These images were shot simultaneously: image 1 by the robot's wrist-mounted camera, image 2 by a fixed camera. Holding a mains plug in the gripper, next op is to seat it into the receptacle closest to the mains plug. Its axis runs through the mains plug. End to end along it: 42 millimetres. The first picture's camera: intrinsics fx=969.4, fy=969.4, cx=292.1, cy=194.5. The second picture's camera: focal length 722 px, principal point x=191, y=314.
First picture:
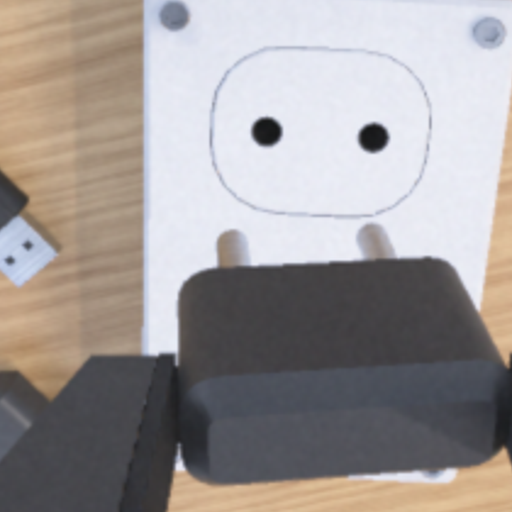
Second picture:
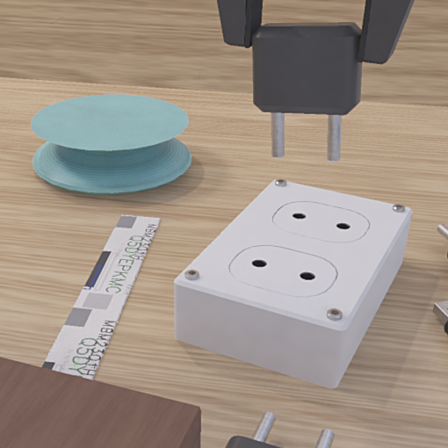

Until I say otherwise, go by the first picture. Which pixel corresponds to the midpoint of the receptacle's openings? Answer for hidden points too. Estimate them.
x=320, y=135

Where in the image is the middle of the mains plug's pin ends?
x=301, y=238

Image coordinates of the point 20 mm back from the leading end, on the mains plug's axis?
x=322, y=319

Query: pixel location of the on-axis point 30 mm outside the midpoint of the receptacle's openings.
x=325, y=195

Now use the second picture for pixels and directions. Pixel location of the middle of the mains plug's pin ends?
x=305, y=158

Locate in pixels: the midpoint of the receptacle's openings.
x=283, y=269

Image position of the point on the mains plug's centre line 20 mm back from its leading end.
x=306, y=97

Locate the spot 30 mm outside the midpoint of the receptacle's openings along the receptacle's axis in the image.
x=290, y=195

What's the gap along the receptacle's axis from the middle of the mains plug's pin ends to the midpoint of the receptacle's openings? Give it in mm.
44 mm

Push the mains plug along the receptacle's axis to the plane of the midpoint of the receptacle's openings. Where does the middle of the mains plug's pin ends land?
x=293, y=270

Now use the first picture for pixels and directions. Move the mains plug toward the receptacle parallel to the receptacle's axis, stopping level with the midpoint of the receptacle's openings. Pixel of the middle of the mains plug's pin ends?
x=299, y=139

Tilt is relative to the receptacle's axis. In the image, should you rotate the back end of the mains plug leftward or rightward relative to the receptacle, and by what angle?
Leftward, 6.1°

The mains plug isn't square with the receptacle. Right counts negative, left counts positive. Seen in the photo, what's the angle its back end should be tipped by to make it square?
6.1°

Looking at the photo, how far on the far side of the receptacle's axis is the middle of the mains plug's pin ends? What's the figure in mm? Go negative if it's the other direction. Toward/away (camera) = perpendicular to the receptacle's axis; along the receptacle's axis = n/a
1

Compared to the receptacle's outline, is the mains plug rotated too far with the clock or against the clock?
against

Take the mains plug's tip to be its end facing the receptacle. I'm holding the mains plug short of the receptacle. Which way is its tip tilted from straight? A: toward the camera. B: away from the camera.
A

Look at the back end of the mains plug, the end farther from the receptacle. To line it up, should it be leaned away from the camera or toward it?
Toward it
